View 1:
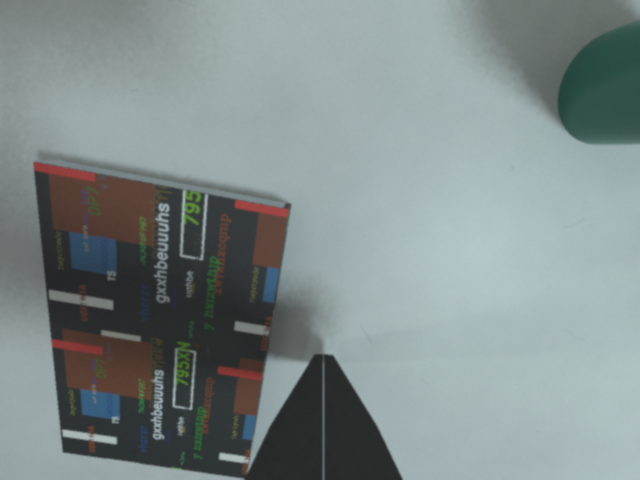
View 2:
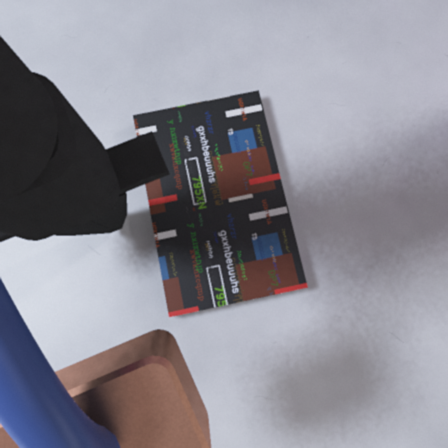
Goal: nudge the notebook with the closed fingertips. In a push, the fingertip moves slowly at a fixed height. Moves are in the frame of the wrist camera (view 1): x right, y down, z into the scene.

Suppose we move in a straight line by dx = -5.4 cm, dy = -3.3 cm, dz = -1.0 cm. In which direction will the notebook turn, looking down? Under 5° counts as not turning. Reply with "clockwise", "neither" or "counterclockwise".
counterclockwise

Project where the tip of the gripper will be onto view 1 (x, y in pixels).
[189, 291]

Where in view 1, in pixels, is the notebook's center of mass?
[165, 340]
